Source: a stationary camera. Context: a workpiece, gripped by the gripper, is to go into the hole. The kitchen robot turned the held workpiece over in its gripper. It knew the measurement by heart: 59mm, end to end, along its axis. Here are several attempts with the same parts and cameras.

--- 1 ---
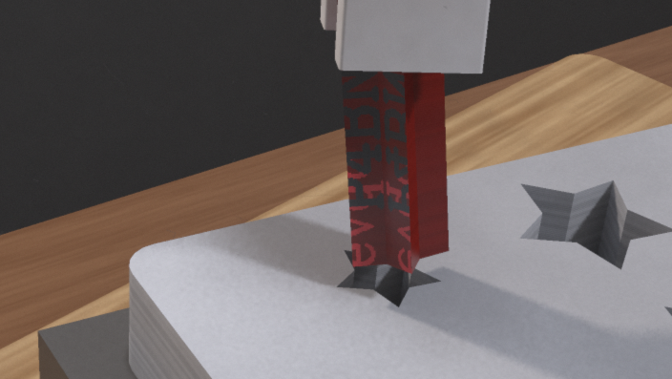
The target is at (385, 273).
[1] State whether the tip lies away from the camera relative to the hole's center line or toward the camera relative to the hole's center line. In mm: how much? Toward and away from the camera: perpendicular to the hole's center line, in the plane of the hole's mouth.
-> toward, 1.2 mm
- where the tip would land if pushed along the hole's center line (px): (393, 278)

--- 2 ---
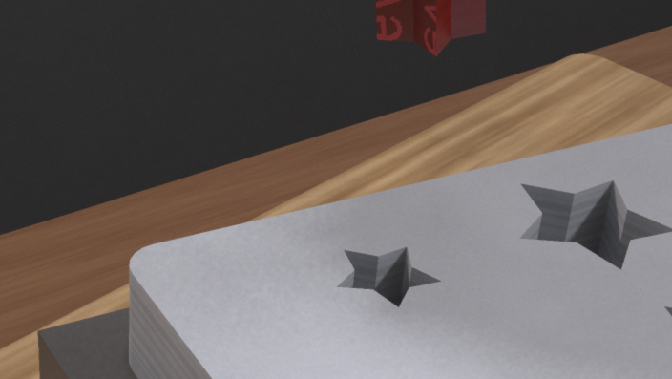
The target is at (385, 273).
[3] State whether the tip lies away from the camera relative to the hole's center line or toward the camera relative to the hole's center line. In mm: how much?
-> away, 1.8 mm
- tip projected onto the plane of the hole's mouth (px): (398, 270)

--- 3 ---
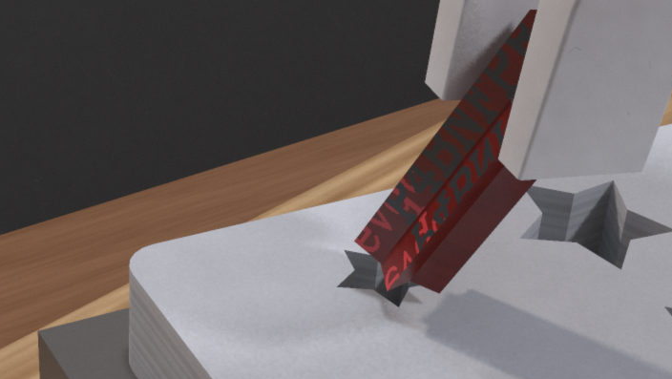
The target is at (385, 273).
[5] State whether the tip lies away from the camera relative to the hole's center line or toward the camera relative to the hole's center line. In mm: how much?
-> toward, 4.6 mm
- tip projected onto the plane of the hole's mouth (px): (397, 289)

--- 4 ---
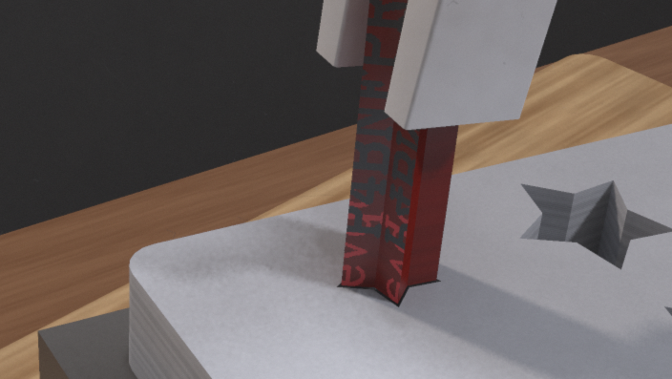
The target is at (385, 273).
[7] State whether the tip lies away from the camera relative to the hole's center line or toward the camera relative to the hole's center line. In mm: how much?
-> 0.0 mm
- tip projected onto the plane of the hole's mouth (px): (385, 273)

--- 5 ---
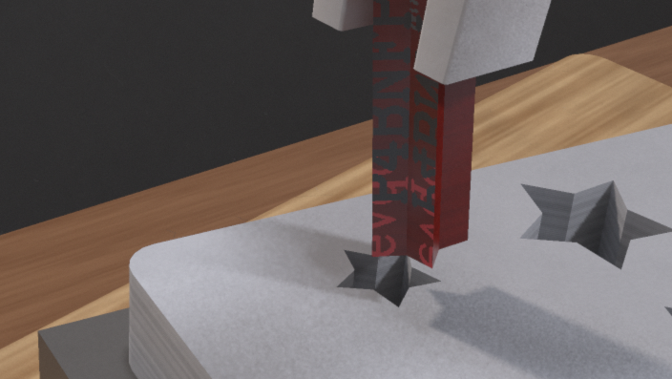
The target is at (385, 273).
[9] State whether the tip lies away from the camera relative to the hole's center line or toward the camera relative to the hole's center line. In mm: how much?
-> toward, 2.3 mm
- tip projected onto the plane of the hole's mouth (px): (409, 284)

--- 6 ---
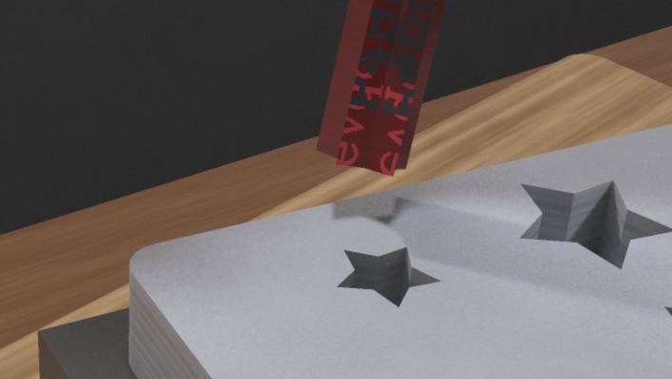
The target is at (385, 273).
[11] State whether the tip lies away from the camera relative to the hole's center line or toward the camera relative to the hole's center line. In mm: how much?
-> away, 22.7 mm
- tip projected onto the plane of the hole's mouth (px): (357, 205)

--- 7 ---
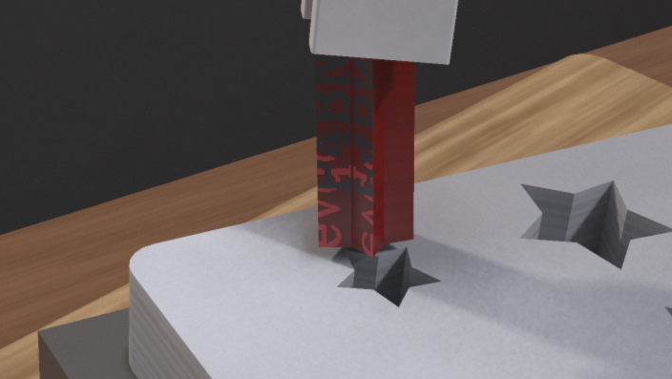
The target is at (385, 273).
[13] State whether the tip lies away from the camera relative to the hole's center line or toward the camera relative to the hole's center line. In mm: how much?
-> away, 8.5 mm
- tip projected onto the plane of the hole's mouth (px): (362, 245)

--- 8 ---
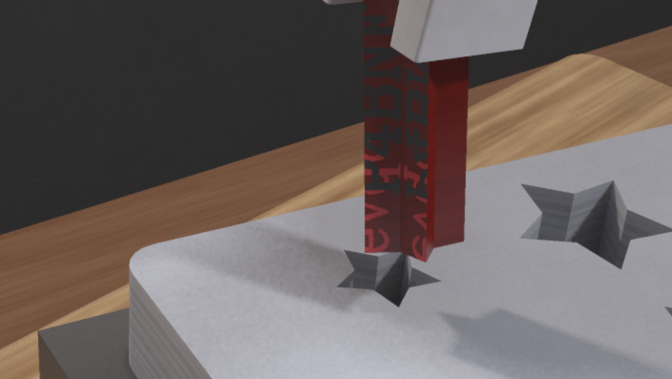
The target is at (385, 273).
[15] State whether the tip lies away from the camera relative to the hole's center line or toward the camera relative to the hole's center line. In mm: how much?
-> toward, 7.6 mm
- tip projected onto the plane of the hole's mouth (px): (402, 300)
